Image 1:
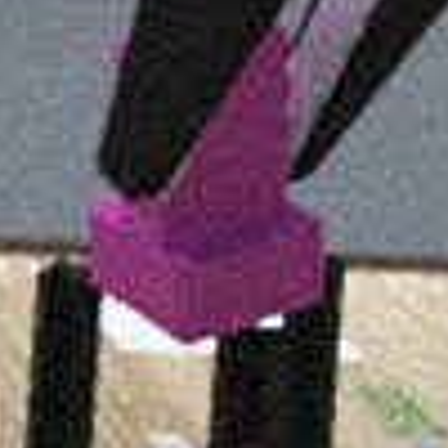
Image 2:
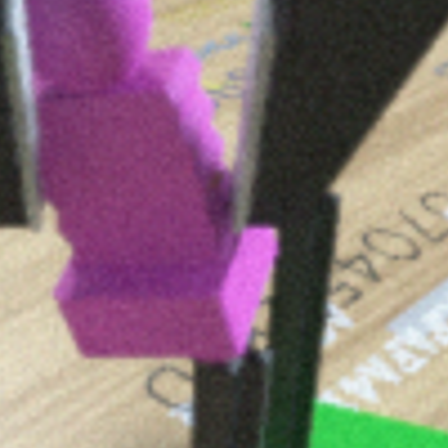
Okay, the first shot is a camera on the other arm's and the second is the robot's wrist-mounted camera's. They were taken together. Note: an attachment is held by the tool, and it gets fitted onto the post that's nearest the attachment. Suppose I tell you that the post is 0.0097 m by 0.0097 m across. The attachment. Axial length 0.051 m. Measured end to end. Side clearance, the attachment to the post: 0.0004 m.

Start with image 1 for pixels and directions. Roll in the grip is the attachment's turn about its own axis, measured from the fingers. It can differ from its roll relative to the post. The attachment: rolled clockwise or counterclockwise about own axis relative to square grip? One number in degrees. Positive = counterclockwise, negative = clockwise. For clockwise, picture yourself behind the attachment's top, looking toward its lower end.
-18
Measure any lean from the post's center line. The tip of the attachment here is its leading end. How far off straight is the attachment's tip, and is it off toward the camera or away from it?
17°, away from the camera
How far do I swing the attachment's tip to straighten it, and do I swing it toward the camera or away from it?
17°, toward the camera
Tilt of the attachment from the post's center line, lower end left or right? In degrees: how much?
right, 4 deg
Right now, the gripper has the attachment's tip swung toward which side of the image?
Right
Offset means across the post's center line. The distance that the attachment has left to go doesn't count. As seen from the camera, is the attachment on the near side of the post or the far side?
near
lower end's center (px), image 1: [205, 291]
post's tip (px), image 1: [254, 325]
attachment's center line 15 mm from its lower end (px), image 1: [204, 179]
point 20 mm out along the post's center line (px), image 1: [265, 166]
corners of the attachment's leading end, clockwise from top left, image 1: [85, 282], [224, 238], [328, 300], [184, 350]
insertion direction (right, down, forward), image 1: [-0.07, 1.00, -0.02]
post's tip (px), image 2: [234, 341]
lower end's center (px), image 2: [179, 299]
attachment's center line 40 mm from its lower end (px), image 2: [80, 28]
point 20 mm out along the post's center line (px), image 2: [242, 205]
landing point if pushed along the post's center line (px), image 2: [178, 327]
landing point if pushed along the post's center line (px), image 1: [202, 327]
